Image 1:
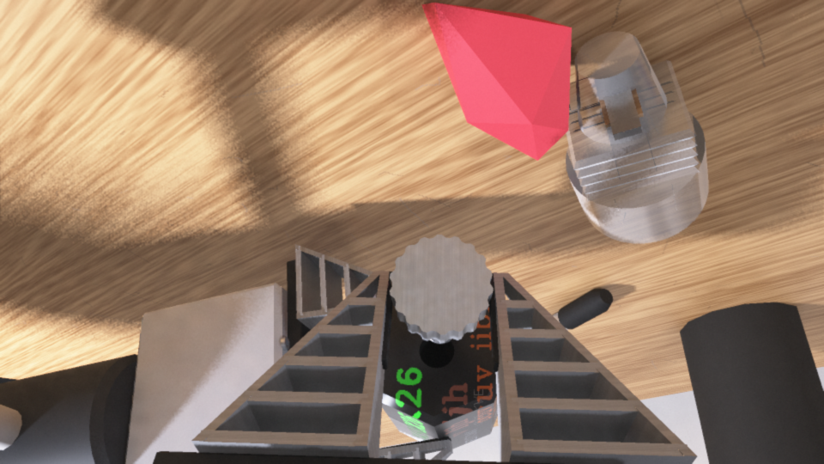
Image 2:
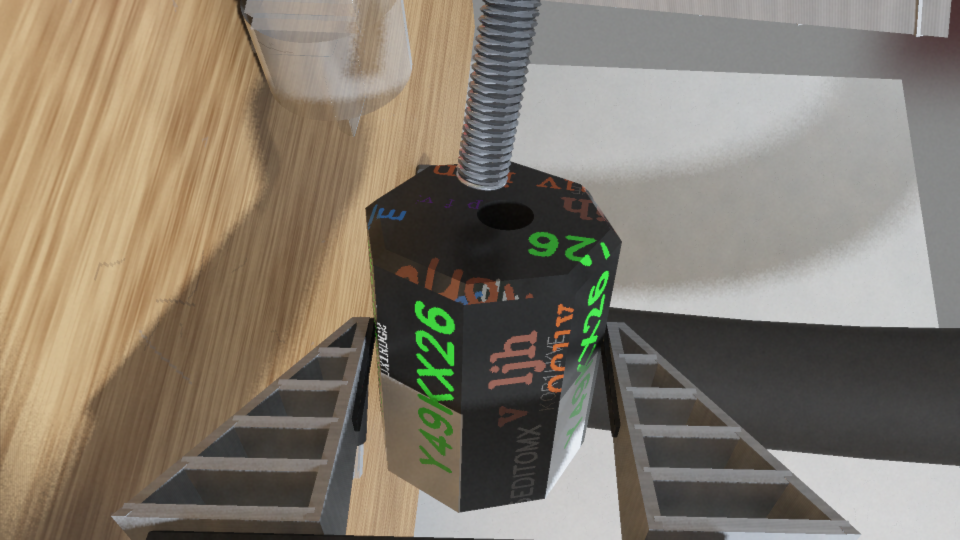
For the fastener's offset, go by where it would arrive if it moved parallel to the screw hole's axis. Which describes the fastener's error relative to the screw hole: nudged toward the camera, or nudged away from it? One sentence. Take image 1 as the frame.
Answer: It's nudged away from the camera.
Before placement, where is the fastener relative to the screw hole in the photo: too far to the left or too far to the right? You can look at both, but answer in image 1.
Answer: It's too far to the right.
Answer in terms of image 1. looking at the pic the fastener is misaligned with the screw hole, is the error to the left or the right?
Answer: to the right
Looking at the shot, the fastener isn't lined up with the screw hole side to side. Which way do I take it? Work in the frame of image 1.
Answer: Left
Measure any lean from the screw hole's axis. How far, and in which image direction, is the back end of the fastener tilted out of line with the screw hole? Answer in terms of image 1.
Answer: 2° to the right
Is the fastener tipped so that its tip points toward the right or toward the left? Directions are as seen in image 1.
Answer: Its tip points toward the left.
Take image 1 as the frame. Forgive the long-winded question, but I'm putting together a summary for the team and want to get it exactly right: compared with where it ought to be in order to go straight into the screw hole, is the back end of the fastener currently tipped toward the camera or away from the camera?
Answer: Toward
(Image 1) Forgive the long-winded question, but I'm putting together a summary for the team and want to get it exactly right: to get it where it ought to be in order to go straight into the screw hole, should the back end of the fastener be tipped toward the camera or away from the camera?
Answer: Away
